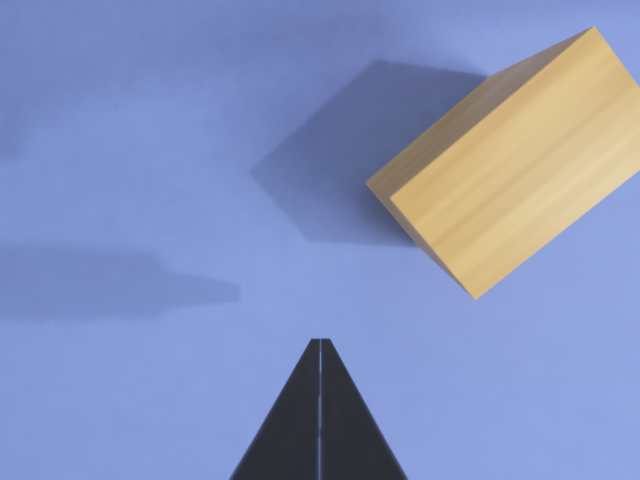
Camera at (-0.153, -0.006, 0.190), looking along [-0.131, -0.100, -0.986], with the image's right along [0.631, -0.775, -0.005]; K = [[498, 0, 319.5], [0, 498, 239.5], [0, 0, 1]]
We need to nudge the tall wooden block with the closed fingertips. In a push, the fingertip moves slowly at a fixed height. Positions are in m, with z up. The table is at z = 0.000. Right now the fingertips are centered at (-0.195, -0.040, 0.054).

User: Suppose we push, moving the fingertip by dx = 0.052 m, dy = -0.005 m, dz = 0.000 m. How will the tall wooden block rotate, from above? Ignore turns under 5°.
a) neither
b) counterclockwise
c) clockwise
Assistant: a

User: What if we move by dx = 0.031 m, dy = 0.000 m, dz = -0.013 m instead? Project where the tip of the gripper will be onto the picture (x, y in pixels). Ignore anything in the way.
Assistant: (385, 256)

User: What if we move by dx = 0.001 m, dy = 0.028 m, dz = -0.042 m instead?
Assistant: (264, 256)
